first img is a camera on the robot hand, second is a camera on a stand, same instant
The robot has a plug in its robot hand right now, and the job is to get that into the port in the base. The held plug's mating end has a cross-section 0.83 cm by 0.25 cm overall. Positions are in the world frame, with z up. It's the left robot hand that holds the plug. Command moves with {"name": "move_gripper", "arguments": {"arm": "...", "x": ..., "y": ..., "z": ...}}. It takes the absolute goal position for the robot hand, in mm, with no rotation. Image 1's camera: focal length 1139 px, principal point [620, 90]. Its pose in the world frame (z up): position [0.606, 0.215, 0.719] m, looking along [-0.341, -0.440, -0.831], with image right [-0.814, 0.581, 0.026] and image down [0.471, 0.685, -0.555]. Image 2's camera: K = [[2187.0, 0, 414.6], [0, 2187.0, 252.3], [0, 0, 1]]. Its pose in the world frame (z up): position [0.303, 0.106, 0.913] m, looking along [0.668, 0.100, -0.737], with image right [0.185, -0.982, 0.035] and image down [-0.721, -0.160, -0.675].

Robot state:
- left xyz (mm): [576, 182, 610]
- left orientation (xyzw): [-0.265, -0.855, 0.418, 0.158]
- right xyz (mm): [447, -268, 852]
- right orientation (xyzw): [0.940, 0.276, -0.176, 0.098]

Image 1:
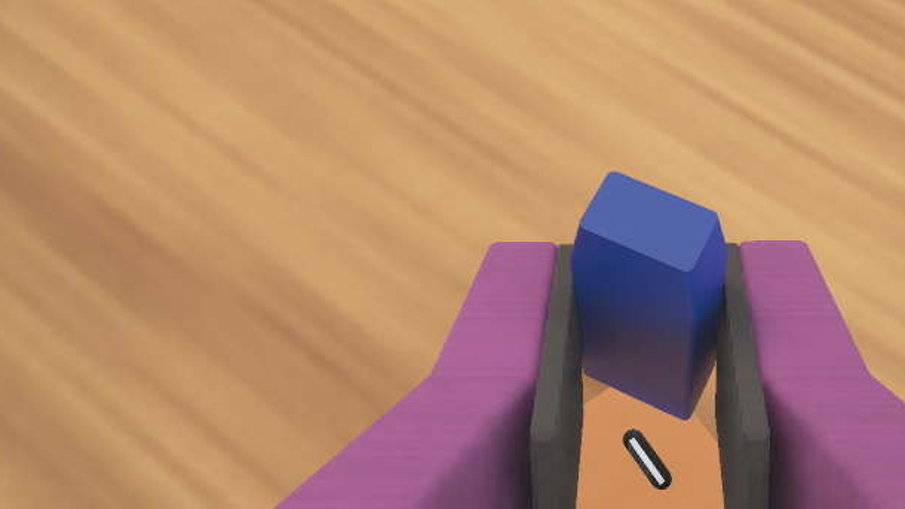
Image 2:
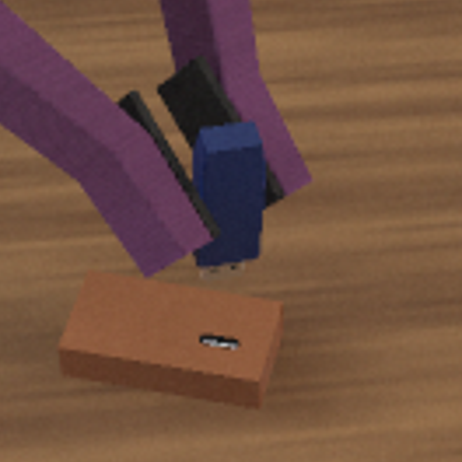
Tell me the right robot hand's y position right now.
-268
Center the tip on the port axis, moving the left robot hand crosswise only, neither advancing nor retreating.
{"name": "move_gripper", "arguments": {"arm": "left", "x": 576, "y": 183, "z": 610}}
